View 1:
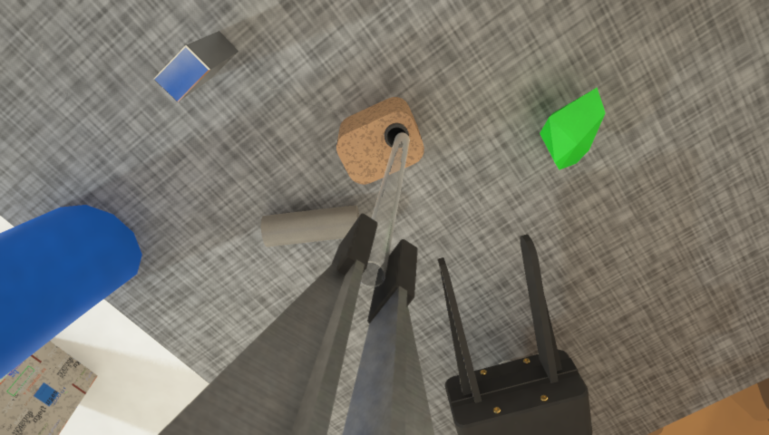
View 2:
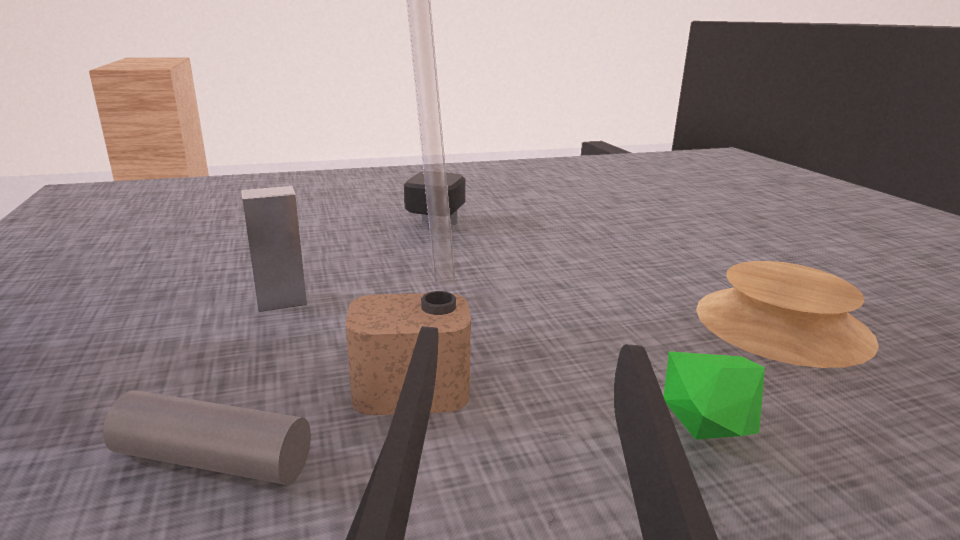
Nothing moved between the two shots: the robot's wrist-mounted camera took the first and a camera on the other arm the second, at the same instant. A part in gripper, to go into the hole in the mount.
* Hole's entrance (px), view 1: (396, 136)
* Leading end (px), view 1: (402, 140)
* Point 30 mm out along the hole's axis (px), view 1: (399, 153)
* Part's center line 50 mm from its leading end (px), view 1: (396, 165)
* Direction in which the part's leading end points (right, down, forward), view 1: [0.09, -0.39, 0.92]
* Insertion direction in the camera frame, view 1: [-0.03, -0.45, 0.89]
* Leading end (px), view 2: (445, 280)
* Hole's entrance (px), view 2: (438, 298)
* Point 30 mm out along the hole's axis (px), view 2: (438, 230)
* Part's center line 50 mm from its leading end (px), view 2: (433, 159)
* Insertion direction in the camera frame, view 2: [-0.02, 0.92, 0.40]
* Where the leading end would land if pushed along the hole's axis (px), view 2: (445, 298)
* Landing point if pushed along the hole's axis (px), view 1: (401, 135)
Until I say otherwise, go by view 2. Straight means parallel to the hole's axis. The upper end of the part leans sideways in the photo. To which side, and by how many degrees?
Left, 5°
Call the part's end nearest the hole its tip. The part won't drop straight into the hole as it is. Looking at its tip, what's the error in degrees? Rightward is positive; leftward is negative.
+5°
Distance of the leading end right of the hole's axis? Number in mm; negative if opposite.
2.8
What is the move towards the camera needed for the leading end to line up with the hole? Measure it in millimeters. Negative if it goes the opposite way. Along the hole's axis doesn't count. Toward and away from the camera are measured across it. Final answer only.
-0.5
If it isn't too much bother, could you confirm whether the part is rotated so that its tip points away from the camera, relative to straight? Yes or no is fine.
No
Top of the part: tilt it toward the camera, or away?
Toward
